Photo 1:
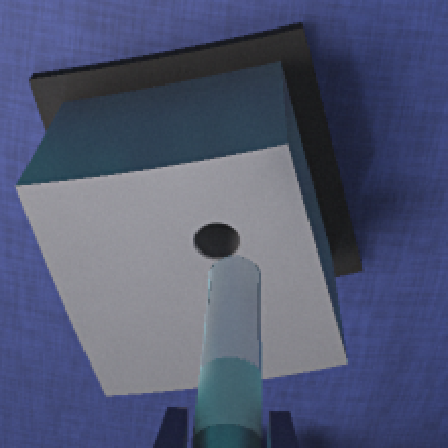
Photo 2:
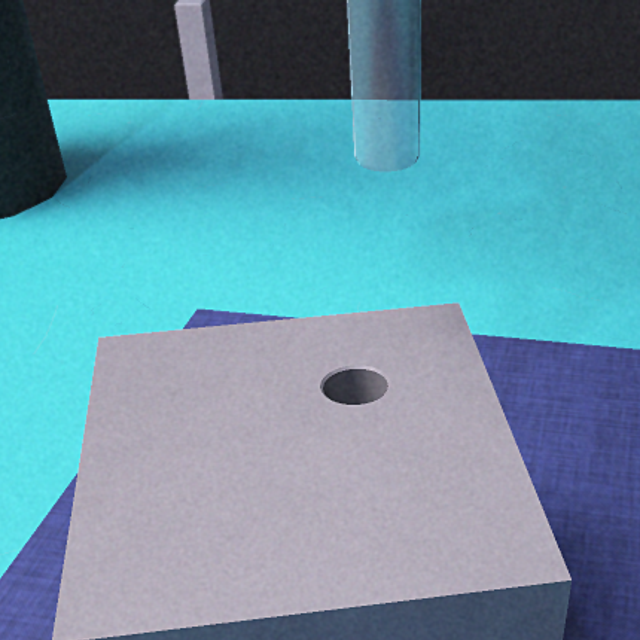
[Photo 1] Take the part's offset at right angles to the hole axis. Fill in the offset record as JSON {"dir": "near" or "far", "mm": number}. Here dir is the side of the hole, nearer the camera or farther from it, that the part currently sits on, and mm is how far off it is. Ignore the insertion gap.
{"dir": "near", "mm": 15.4}
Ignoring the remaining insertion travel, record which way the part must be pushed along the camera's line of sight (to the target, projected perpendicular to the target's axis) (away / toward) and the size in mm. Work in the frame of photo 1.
Away, 15.4 mm
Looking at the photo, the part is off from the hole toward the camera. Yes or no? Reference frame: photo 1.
Yes
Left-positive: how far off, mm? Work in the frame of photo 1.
-4.4 mm
